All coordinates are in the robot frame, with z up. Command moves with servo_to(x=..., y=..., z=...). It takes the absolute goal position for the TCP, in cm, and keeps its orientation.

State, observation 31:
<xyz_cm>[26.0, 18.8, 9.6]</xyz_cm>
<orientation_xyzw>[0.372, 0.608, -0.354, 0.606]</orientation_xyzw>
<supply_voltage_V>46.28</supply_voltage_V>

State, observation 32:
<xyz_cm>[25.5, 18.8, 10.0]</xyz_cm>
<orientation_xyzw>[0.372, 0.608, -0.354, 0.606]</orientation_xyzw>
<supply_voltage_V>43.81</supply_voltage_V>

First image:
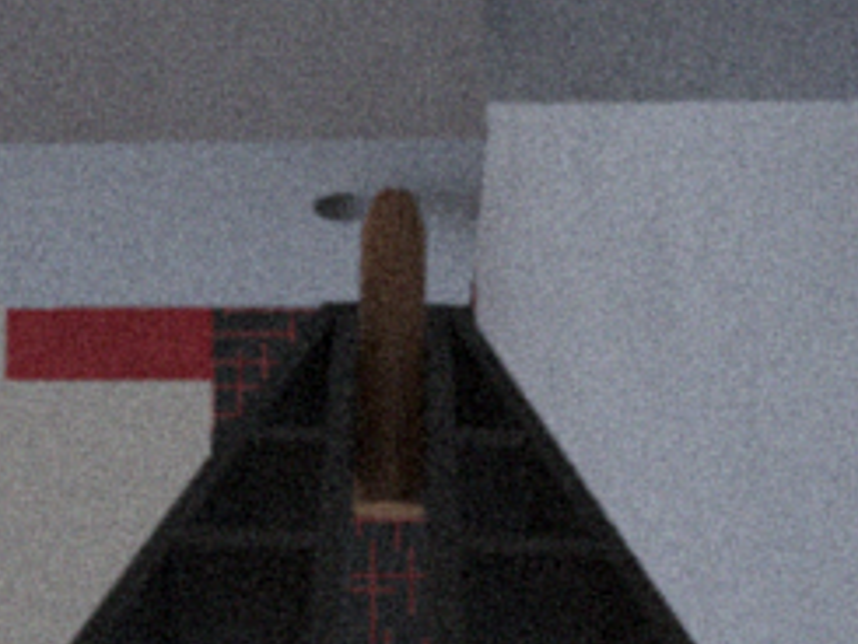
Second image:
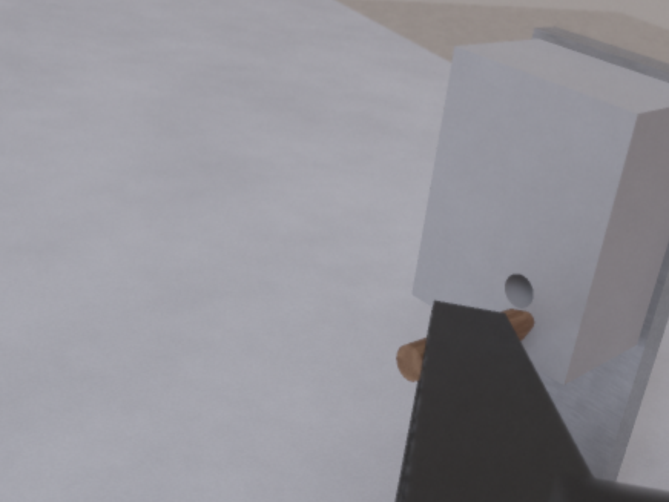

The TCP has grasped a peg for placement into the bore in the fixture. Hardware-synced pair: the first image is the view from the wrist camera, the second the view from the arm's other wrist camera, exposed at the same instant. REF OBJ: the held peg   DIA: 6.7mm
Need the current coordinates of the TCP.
[25.5, 18.8, 10.0]
